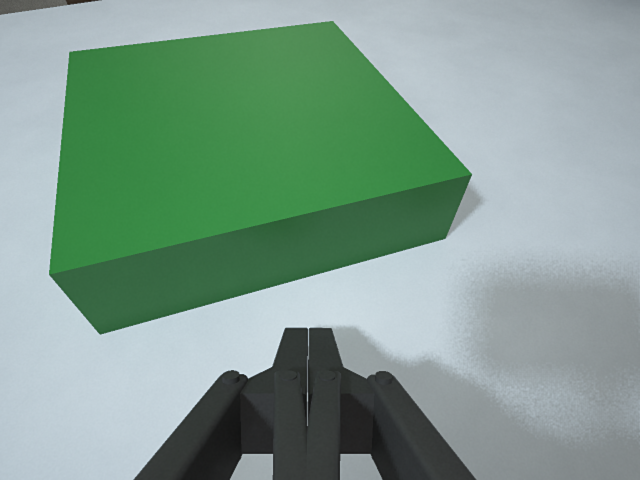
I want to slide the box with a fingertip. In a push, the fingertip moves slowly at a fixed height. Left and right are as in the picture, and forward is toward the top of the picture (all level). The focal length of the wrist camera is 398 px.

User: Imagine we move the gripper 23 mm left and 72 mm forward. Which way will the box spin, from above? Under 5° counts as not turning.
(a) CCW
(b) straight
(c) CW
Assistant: b
